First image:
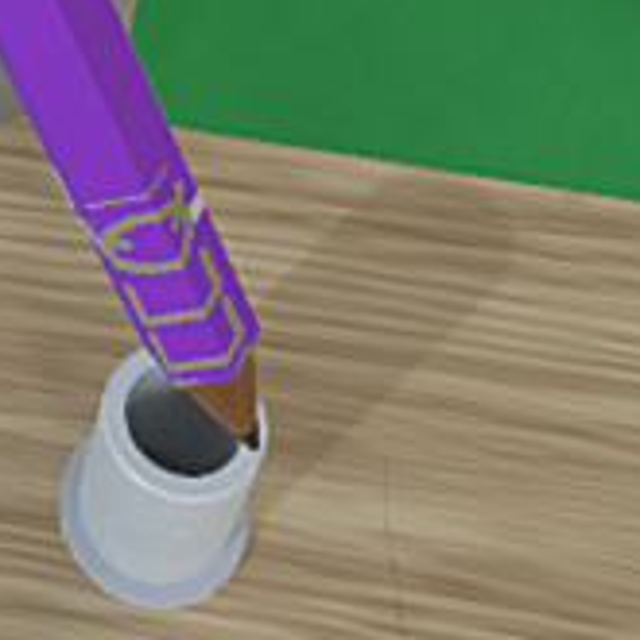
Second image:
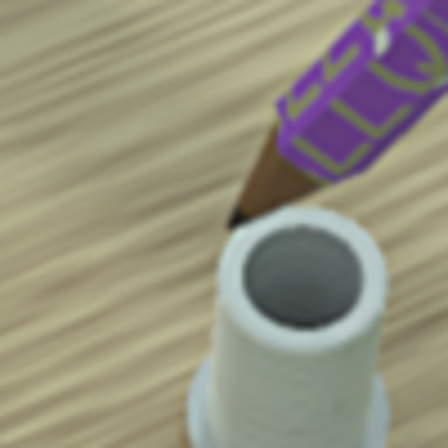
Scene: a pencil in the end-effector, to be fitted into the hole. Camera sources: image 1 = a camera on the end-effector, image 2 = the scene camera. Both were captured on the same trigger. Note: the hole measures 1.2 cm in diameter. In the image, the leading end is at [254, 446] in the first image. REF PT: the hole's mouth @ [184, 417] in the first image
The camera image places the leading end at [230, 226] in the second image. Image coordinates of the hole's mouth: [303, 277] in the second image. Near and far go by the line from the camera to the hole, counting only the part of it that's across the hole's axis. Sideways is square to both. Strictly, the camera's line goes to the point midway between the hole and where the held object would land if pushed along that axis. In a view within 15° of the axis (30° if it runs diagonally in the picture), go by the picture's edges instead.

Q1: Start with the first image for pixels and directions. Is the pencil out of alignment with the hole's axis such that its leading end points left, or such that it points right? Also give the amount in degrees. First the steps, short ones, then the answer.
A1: Leading end at [254, 446]
50 mm back along its center line: [87, 98]
If it were straight, that would be at [356, 209]
The difference has a component of 293.8 px left
At about 13.07 px/mm, that's 293.8 / 13.07 = 22.5 mm
Its rear end leans asin(22.5 / 50) = 27° that way, so its leading end points right
Final answer: 27° right

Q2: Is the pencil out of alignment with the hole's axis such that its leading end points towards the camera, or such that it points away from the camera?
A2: Towards

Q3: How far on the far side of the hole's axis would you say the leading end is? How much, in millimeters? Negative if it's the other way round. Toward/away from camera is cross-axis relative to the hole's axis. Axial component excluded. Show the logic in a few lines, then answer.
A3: The first image: leading end at [254, 446], hole at [184, 417]
The second image: leading end at [230, 226], hole at [303, 277]
Let g be the gap along the axis, d the offset away from the first image's camera, and s the offset to the right in the first image
s ≈ 7.0 mm
In the first image it looks 0.1 mm out along the axis: 0.38 g + 0.92 d - 0.04 s = 0.1
In the second image it looks 4.1 mm out along the axis: 0.51 g - 0.82 d - 0.26 s = 4.1
Solving: g = 7.4 mm, d = -2.6 mm
Final answer: -2.6

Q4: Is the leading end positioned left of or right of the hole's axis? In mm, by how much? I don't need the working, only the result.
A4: 7.0 mm right
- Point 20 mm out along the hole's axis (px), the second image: [315, 168]
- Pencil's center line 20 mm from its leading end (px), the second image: [336, 121]
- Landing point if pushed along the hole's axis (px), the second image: [227, 266]
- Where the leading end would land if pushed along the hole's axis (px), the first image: [242, 472]

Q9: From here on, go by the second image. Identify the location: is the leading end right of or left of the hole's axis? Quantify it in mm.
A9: 7.4 mm left
